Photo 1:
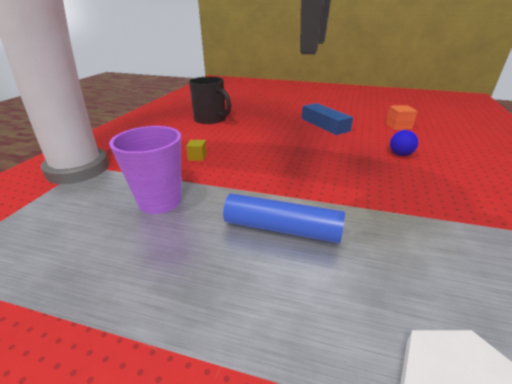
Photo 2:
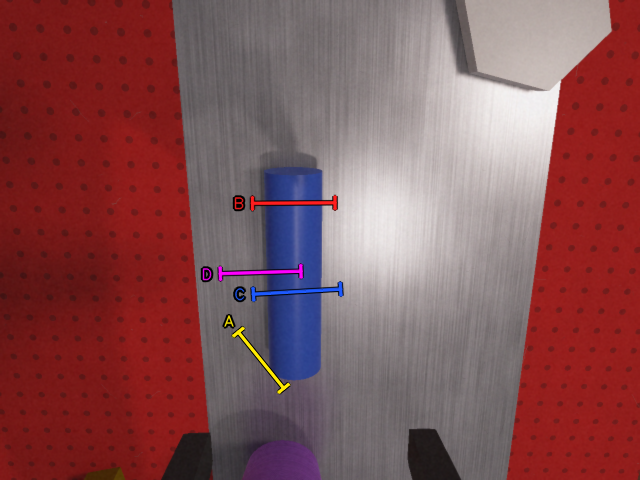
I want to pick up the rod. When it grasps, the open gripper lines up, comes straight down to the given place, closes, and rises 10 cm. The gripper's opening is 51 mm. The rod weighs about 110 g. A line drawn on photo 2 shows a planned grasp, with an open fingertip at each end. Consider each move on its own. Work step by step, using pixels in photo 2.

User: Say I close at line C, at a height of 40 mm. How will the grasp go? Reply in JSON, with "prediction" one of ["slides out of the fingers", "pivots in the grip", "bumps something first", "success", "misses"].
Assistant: Open fingertips: [253, 294] and [340, 289]
Way in: clear.
Between the pads: nothing. They close 6 mm short of it.
Answer: {"prediction": "misses"}

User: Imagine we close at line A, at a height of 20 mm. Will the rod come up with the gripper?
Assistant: Open fingertips: [238, 332] and [283, 388]
Way in: clear.
The fingers overlap it by 9 mm from their tips.
They only catch its edge, so the first finger pushes it aside.
Answer: No

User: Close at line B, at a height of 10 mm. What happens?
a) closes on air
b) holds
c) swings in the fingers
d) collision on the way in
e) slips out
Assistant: Open fingertips: [252, 203] and [335, 202]
Way in: clear.
The fingers overlap it by 25 mm from their tips.
Width at the pads: 34 mm
Once gripped, the pads press on it head-on.
Weight: about 110 g
Center of mass: [294, 274], 44 mm horizontally from the middle of where it's gripped
The pads can hold that.
Answer: b
